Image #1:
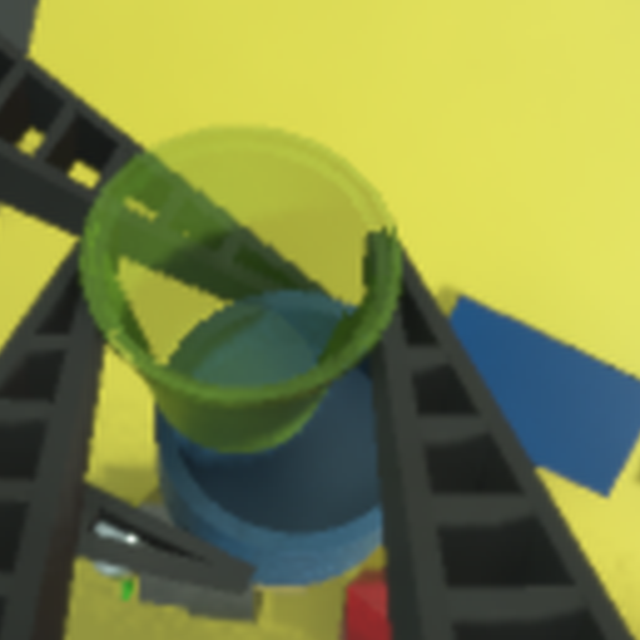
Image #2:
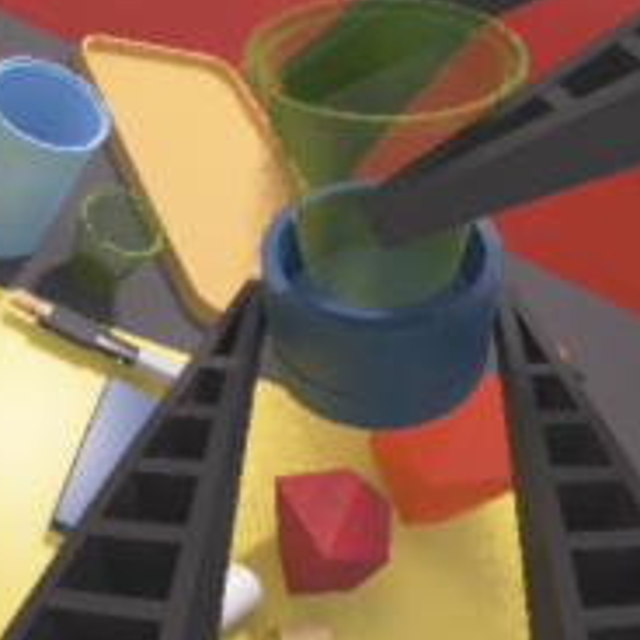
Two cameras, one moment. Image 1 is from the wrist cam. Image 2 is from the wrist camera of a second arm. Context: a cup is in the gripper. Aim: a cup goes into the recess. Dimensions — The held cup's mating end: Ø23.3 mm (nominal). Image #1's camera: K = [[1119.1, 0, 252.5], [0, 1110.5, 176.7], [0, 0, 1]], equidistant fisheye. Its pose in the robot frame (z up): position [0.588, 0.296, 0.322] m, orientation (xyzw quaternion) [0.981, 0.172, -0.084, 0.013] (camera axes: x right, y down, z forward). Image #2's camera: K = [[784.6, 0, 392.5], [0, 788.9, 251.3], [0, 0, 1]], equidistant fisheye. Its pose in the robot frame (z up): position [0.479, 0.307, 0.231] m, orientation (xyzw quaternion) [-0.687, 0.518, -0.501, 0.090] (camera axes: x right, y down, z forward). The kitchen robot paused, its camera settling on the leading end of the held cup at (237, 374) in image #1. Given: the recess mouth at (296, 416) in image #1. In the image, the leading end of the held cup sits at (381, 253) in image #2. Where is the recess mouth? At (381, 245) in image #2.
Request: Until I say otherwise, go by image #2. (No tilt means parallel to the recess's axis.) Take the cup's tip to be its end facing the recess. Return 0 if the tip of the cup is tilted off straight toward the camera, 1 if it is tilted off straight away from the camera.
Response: 1

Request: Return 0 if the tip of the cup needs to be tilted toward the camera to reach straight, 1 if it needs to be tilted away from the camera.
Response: 0

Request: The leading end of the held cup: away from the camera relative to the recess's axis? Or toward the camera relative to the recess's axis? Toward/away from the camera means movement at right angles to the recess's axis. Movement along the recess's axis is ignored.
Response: Toward

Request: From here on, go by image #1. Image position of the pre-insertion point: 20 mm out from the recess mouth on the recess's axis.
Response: (310, 359)

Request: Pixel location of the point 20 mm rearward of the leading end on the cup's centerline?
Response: (239, 308)

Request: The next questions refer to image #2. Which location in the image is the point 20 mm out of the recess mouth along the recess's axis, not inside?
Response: (383, 139)

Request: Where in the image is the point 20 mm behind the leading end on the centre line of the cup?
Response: (383, 139)

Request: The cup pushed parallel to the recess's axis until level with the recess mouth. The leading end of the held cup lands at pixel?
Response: (381, 282)

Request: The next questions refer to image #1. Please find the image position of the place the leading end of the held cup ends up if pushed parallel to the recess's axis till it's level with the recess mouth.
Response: (235, 390)

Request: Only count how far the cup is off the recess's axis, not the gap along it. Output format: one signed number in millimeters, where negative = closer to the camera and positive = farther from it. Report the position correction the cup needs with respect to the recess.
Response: -2.2
